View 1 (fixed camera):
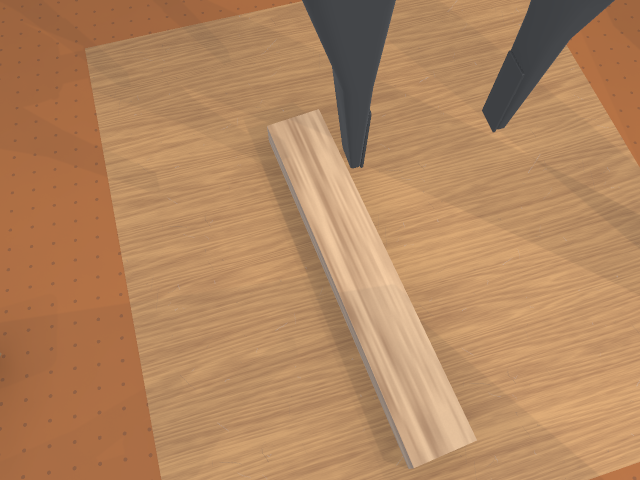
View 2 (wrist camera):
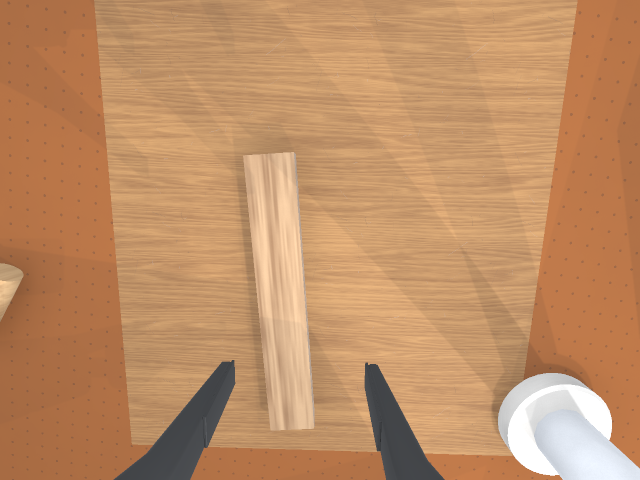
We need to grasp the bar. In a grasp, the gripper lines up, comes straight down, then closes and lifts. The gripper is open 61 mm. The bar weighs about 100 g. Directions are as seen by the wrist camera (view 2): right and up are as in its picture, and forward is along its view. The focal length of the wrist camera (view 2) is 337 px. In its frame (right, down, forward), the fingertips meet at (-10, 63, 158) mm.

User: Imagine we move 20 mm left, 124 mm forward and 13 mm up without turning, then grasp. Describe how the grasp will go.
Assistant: It's held firmly, and lifts cleanly.

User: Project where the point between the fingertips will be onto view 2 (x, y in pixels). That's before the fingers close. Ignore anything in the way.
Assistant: (284, 299)

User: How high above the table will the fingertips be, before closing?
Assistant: 12 mm
